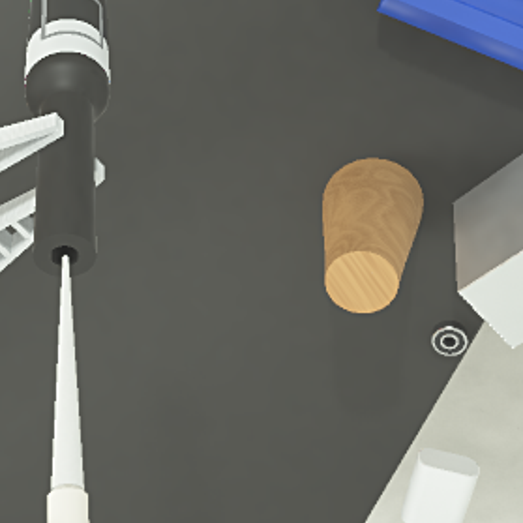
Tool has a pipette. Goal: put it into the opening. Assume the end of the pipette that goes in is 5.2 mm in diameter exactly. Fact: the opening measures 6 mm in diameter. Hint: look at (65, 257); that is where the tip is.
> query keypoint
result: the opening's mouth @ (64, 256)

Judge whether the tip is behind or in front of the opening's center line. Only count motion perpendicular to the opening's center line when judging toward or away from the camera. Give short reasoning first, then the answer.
Tip at (65, 257), opening at (64, 256)
Gap along the axis ≈ 11.4 mm
Pushed straight in, it lands at (66, 214)
Its miss has a component of 41.1 px toward the viewer
Scale that way ≈ 3.52 px/mm
Offset = 41.1 / 3.52 = 11.7 mm
Final answer: in front
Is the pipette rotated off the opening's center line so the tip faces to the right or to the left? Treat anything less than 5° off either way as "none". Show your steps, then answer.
Tip at (65, 257)
30 mm back along its center line: (66, 400)
If it were straight, that would be at (63, 390)
The difference has a component of 3.3 px to the right
At about 6.02 px/mm, that's 3.3 / 6.02 = 0.5 mm
Its back end leans asin(0.5 / 30) = 1° that way, so its tip points to the left
Final answer: none
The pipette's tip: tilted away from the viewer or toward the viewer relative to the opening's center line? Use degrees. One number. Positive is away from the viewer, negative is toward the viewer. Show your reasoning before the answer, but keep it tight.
If it were straight, the pipette would be seen about 47° from end-on
It's seen about 53° from end-on
Its back end leans 53 - 47 = 6° away from the viewer, so its tip points toward the viewer
Final answer: -6
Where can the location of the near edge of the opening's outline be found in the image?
(64, 245)
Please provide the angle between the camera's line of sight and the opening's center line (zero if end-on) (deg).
47
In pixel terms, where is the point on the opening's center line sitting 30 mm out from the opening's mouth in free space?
(62, 375)
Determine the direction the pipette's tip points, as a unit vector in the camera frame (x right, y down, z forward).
[0.00, -0.80, 0.60]
